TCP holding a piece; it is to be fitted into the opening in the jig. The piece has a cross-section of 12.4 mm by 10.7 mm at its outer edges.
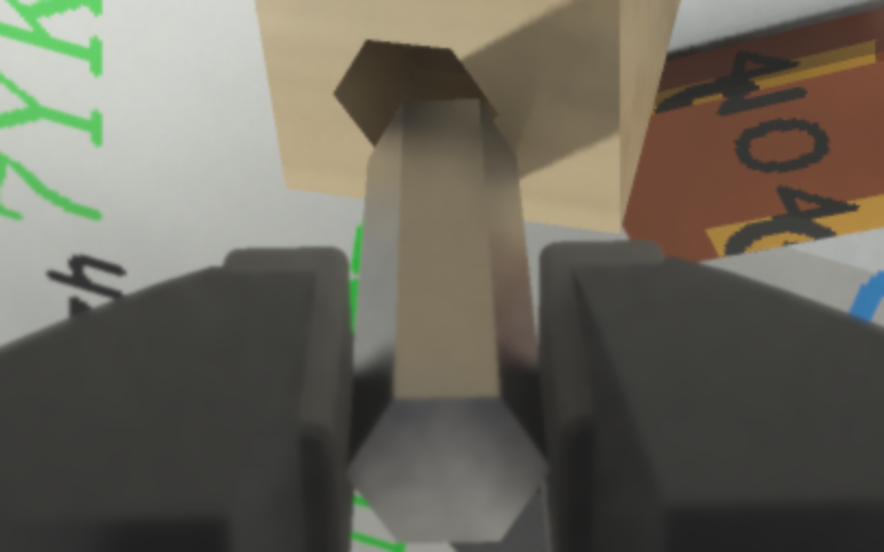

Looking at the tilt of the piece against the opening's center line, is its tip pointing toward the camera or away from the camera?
Away

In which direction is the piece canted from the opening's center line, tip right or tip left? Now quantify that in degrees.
Left, 10°

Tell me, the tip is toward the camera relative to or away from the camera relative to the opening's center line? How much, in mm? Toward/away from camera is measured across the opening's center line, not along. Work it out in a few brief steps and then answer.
Tip at (442, 158), opening at (414, 103)
Gap along the axis ≈ 2.3 mm
Pushed straight in, it lands at (449, 141)
Its miss has a component of 20.5 px away from the camera
Scale that way ≈ 8.77 px/mm
Offset = 20.5 / 8.77 = 2.3 mm
Final answer: Away, 2.3 mm

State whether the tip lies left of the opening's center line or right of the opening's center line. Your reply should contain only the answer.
Right
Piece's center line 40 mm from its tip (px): (447, 464)
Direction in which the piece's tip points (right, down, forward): [-0.03, -0.41, 0.91]
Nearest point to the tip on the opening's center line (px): (406, 120)
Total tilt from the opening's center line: 21°
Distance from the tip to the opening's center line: 4.5 mm
